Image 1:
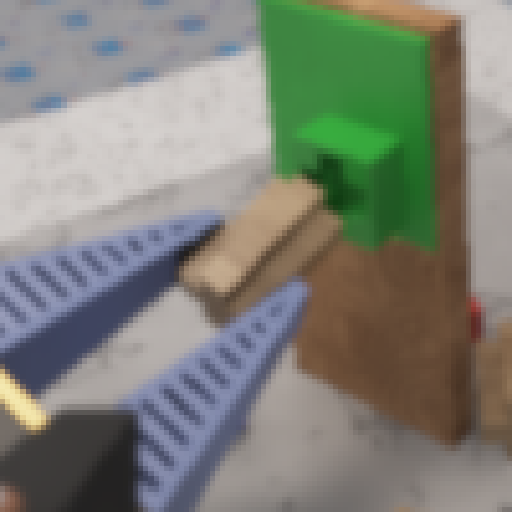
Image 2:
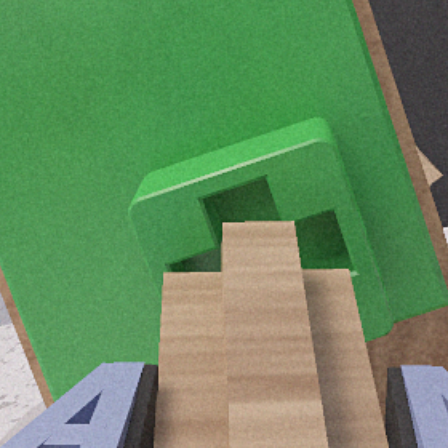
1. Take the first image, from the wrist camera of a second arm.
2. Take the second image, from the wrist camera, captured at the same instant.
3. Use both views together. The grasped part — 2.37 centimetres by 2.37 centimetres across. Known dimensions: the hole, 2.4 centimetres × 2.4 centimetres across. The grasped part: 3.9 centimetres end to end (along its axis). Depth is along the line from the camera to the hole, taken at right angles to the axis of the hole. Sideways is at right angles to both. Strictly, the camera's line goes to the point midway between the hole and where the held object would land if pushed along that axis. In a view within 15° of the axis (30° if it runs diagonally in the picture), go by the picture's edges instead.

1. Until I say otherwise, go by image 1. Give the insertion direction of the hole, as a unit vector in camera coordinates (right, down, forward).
[0.61, -0.35, 0.71]
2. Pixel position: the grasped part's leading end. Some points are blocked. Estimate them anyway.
(309,208)
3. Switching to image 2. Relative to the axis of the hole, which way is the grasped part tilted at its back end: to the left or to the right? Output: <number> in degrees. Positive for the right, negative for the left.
5
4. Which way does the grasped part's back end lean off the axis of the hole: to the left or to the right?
Right
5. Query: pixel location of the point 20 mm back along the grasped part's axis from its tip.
(265,408)
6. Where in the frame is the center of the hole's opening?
(262,269)
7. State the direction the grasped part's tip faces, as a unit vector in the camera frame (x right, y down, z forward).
[-0.10, -0.40, 0.91]
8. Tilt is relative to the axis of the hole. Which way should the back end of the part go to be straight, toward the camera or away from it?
Toward the camera, by 15°.
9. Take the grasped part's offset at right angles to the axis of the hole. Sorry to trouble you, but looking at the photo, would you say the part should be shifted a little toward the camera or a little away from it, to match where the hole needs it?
toward
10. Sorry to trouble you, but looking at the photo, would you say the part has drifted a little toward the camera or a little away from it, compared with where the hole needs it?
away
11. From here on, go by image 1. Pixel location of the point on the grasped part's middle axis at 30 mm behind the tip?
(237,282)
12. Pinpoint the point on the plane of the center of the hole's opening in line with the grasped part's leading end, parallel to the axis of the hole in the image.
(330,194)
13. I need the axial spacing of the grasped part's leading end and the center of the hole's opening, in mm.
9 mm
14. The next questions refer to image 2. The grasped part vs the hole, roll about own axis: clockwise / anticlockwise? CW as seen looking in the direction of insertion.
Clockwise
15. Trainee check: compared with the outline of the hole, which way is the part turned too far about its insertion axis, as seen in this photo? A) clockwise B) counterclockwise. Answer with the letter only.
A
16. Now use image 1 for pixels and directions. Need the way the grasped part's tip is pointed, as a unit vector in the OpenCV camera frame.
[0.59, -0.59, 0.55]
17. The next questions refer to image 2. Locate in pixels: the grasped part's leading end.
(256,299)
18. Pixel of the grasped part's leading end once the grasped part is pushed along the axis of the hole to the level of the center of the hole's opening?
(257,276)
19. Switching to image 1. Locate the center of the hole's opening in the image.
(332,192)
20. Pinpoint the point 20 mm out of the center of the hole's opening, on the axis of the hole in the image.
(284,224)
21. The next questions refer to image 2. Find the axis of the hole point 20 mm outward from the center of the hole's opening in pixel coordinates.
(259,325)
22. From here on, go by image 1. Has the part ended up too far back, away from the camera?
Yes
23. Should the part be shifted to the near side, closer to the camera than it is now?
Yes
